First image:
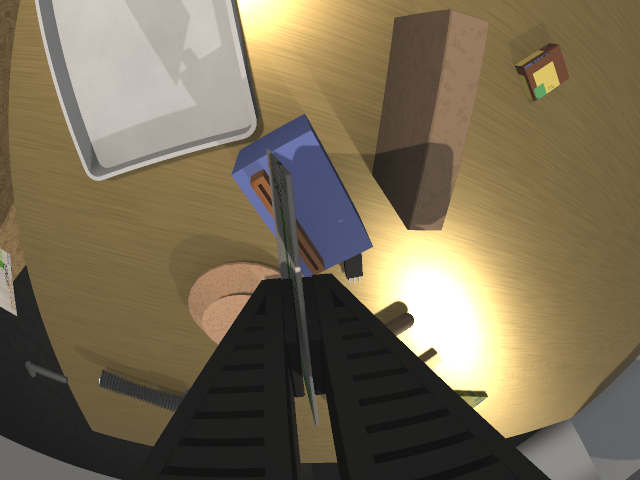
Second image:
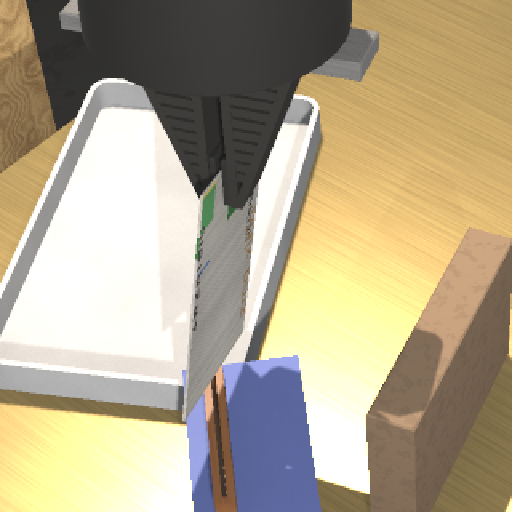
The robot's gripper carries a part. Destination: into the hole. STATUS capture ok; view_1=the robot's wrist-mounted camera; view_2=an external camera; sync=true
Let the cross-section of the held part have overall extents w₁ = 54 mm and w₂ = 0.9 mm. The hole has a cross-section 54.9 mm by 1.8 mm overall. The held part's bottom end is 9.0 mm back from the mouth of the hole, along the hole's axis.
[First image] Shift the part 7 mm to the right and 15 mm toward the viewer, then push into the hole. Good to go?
Not yet. That move goes the wrong way. Swing the part's rear end 4.3° to the left and 14.9° away from the viewer, pivoting on its leading end. Twist it 25.3° anticlockwise, as seen from its rear end. Move the part 7 mm to the right and 15 mm away from the viewer. Then push it straight in.
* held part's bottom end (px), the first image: [274, 213]
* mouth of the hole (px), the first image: [290, 230]
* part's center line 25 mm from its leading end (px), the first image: [278, 230]
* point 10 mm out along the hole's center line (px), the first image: [291, 242]
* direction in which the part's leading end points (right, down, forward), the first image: [-0.21, -0.31, 0.93]
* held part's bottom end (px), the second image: [214, 374]
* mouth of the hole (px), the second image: [218, 429]
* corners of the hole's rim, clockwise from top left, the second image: [209, 368], [214, 367], [227, 494], [221, 495]
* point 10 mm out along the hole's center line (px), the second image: [214, 410]
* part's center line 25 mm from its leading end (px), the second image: [219, 314]
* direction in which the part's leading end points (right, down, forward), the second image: [-0.13, 0.82, 0.56]
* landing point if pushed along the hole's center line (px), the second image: [216, 391]
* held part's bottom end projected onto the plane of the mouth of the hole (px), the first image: [274, 203]
